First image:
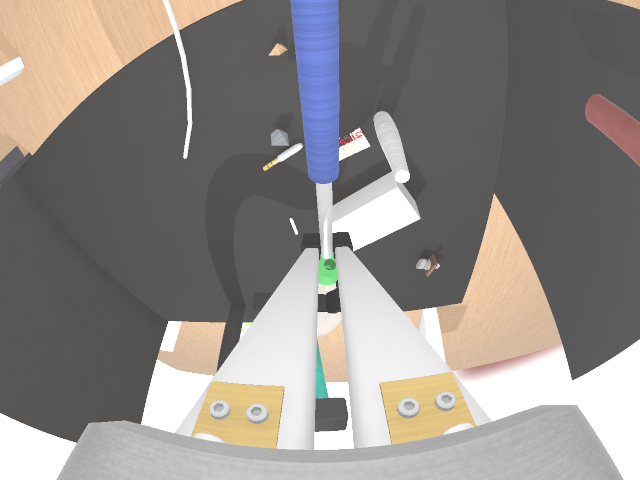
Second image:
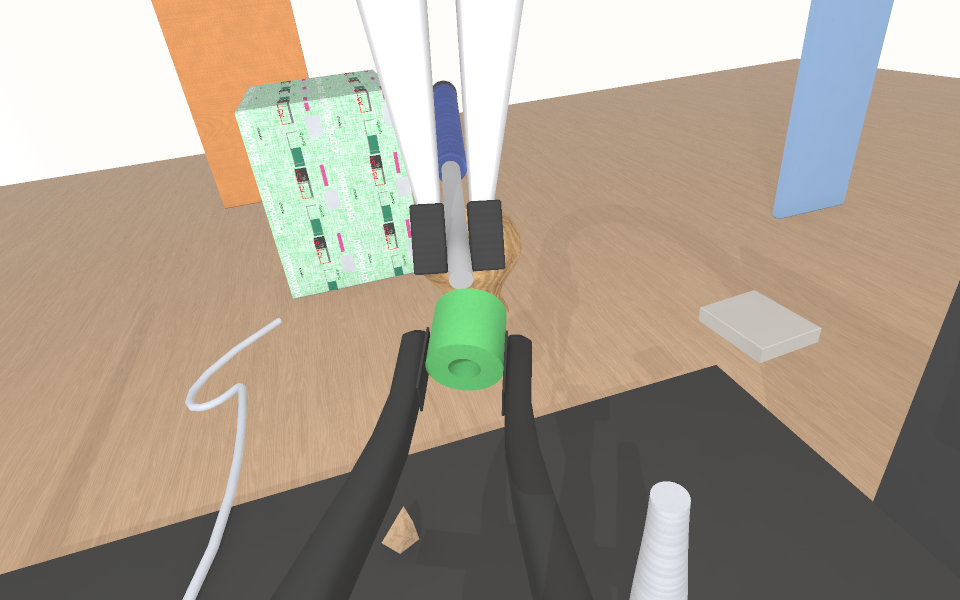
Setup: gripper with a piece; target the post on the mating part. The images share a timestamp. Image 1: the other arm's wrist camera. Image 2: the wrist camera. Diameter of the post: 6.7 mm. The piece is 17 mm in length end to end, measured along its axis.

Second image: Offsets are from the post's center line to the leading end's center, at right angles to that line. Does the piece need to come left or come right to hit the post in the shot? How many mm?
Left, 1.7 mm
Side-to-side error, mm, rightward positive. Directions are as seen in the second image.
1.7 mm
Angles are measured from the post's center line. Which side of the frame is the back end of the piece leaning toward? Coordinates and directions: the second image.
Left
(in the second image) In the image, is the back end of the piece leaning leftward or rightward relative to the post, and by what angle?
Leftward, 9°
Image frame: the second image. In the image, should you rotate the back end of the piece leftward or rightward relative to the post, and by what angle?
Rightward, 9°
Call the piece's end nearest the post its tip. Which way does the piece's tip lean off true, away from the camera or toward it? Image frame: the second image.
Toward
